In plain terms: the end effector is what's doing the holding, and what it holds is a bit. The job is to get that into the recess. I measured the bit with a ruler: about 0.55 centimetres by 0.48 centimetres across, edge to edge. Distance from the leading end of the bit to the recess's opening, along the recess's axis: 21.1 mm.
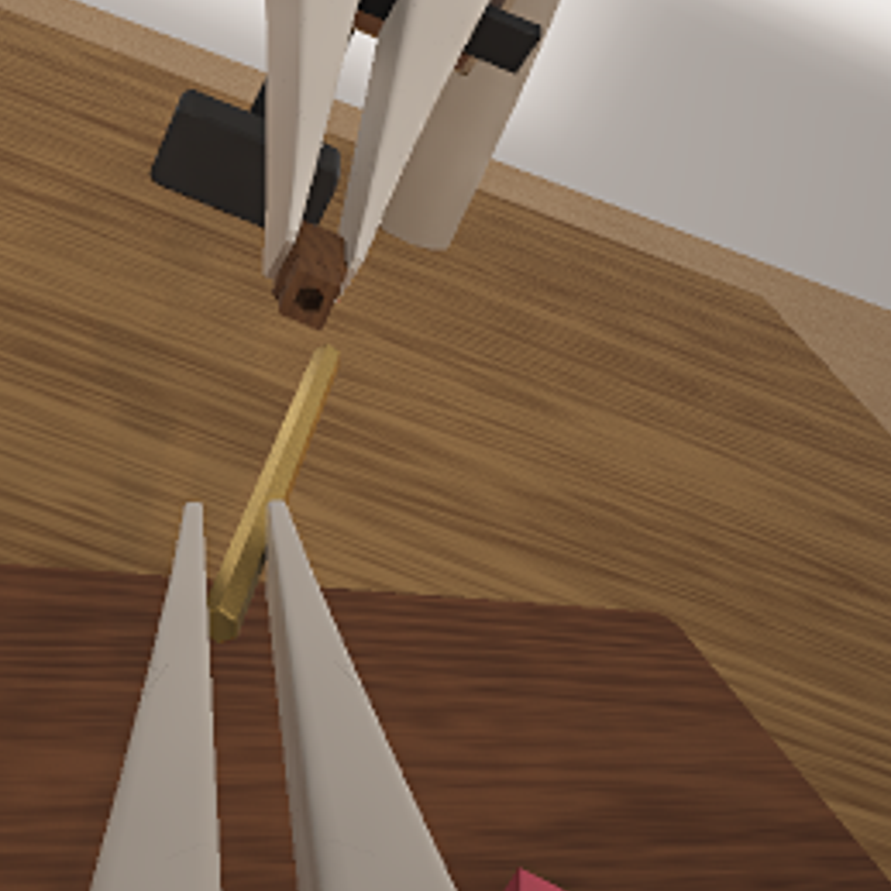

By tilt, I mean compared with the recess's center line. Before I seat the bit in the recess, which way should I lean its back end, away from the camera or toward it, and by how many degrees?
Away from the camera, by 4 degrees.

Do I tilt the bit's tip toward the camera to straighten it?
Yes.

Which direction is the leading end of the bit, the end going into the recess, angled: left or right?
right

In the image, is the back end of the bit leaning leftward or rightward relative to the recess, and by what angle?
Leftward, 10°

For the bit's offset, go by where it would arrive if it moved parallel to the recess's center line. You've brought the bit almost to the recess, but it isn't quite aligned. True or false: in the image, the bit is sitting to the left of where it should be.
False

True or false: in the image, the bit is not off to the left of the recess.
True

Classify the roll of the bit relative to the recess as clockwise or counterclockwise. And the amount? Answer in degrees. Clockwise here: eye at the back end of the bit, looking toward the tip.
Hard to tell from this view: somewhere between 5 degrees counterclockwise and 39 degrees counterclockwise. I'd look again from closer, or from another side.

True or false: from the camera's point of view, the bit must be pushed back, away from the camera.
False
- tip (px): (327, 356)
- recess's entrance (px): (309, 300)
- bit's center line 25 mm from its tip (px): (303, 416)
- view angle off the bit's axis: 26 degrees
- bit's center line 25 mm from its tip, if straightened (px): (328, 427)
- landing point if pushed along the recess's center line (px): (326, 306)
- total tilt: 11 degrees
